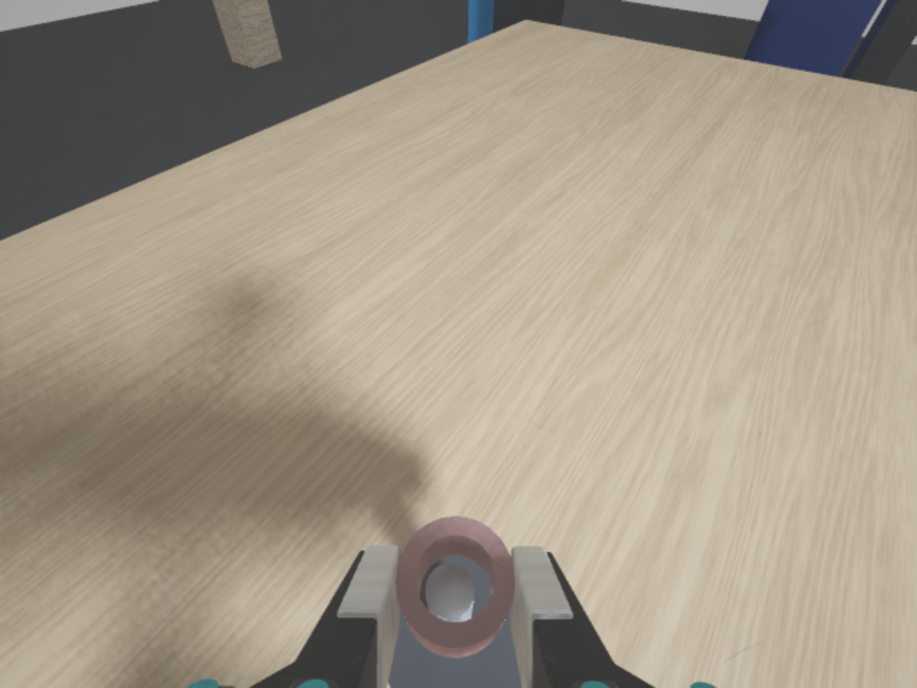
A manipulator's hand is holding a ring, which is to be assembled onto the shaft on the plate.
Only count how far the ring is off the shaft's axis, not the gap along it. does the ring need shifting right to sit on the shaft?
no
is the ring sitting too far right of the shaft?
yes
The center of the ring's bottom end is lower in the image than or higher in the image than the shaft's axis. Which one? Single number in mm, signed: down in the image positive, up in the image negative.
+2.6
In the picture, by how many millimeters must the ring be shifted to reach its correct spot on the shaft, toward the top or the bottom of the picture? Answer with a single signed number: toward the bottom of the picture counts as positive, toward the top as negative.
-2.6 mm
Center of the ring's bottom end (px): (455, 592)
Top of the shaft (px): (450, 589)
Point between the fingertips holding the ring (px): (455, 587)
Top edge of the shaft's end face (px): (450, 563)
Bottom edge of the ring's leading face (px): (455, 657)
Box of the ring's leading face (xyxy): [402, 537, 508, 657]
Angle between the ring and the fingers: 41°
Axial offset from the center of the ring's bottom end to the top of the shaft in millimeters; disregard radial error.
Unclear from nearly end-on: about 0 to 11 mm. A look from the side would settle it.
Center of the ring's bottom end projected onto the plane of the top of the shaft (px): (455, 600)
